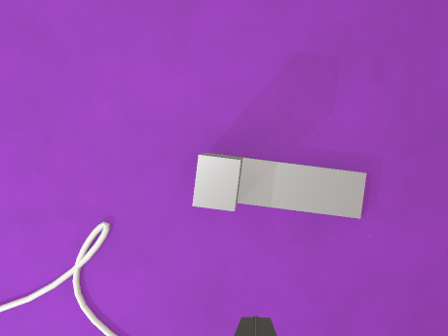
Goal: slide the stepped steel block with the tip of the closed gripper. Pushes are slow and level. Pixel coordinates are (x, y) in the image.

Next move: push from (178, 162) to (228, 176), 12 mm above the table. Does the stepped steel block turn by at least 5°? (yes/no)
no
